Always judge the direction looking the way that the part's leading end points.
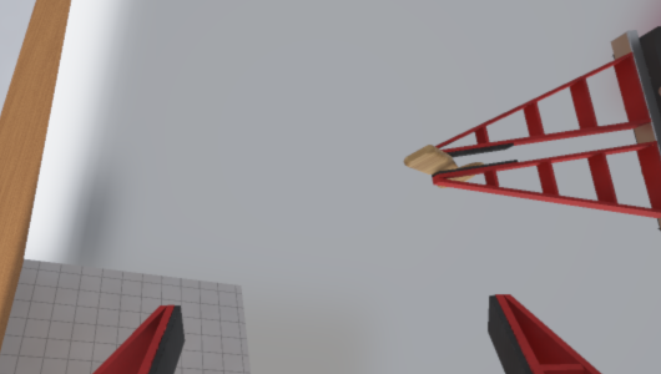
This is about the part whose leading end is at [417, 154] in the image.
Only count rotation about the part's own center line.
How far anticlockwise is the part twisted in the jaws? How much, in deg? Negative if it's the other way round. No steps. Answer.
-16
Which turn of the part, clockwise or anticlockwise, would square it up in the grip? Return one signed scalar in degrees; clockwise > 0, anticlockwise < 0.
-16
